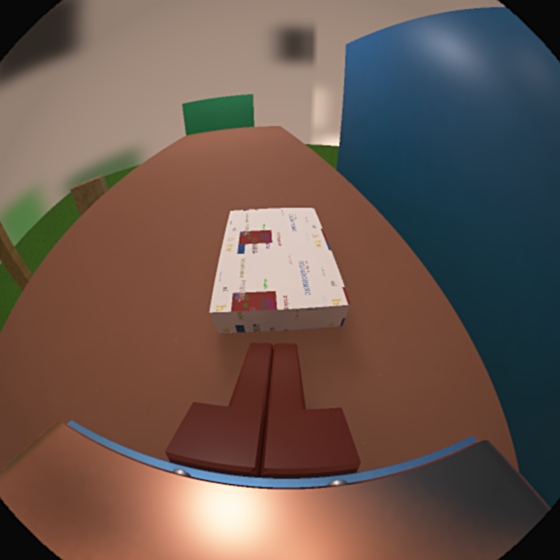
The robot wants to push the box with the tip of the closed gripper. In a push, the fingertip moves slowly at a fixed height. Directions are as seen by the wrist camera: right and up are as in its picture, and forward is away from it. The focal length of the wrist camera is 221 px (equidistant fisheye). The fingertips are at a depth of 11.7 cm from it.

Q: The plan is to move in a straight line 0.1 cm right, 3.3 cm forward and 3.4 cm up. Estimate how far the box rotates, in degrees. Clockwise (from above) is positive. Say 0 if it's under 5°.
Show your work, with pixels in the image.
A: The push goes from (273, 361) to (275, 295).
In the image, it goes mostly up.
The center of mass is at (275, 256).
The push's line passes through the center of mass.
Pushing up, through the center of mass, slides it with almost no turn.
Answer: 0

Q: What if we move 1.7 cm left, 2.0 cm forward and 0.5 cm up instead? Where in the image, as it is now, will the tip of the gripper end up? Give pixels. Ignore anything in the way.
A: (247, 342)

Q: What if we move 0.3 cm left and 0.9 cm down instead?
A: (268, 374)

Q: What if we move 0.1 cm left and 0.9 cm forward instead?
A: (272, 355)

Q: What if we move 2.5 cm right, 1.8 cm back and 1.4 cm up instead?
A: (325, 345)
